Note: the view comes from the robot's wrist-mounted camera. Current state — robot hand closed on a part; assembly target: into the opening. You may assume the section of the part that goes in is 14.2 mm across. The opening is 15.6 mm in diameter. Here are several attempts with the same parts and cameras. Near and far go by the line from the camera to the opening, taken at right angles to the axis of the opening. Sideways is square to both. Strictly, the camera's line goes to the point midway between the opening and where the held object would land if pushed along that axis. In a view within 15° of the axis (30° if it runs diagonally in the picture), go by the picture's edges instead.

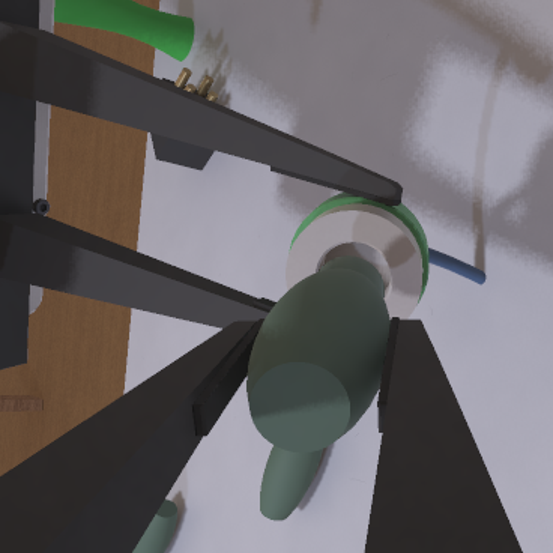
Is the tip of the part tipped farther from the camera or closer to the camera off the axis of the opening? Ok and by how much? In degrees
0°

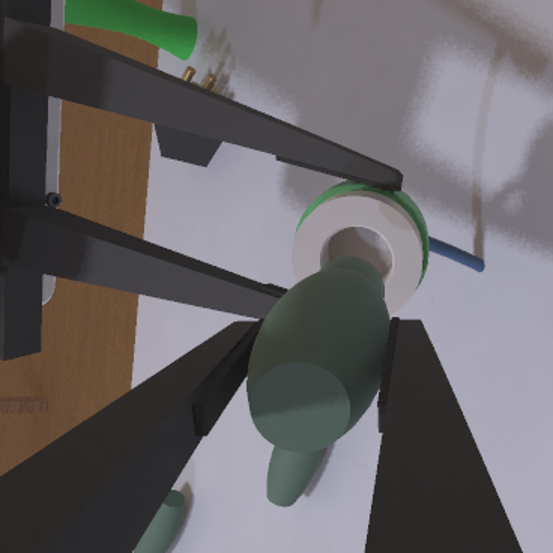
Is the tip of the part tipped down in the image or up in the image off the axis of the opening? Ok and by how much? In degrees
0°

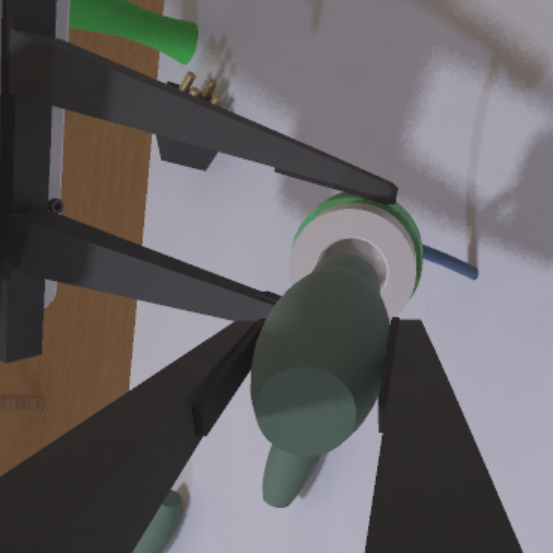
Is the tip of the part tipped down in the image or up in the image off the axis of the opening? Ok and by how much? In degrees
up, 1°

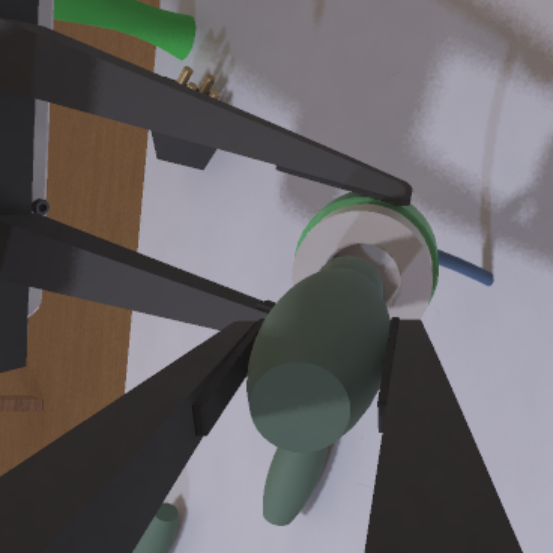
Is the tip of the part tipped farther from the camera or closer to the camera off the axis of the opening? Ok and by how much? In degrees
0°

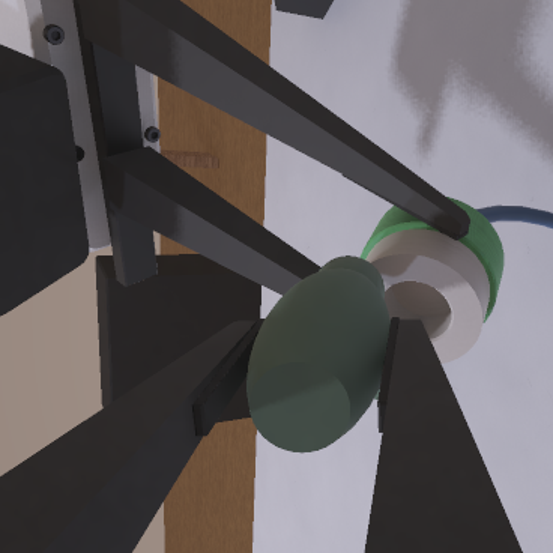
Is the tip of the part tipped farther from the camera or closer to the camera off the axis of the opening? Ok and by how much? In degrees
farther, 23°

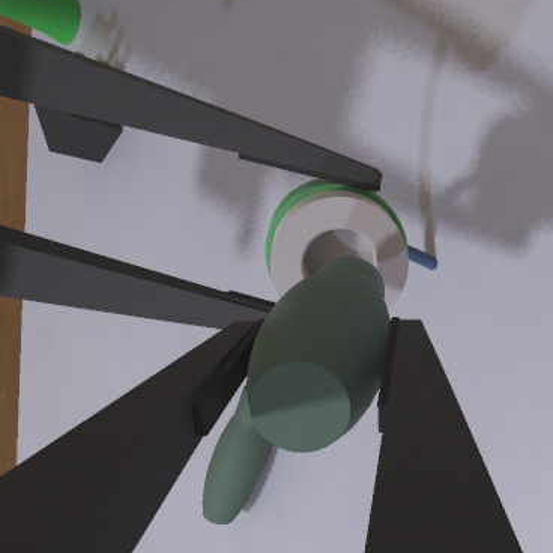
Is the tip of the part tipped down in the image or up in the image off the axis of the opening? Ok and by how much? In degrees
down, 1°

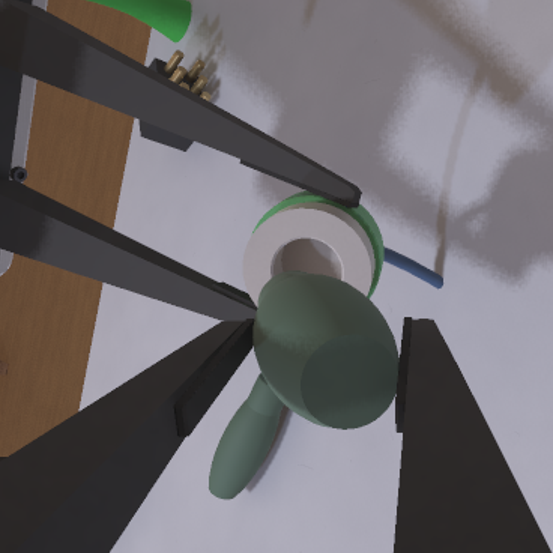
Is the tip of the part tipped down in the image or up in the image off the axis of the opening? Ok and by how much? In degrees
down, 5°

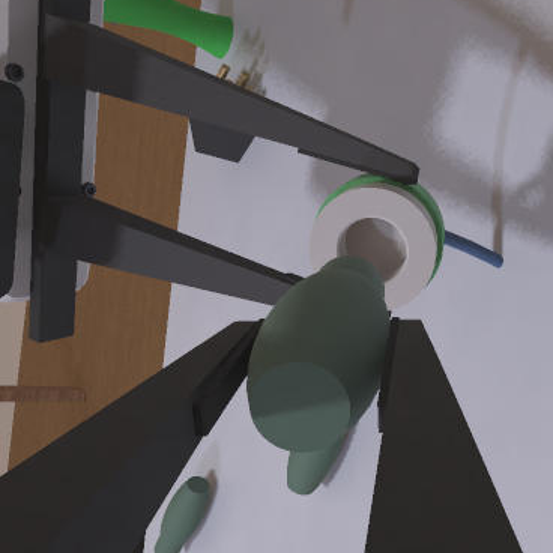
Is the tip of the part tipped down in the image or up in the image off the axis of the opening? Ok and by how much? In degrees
0°
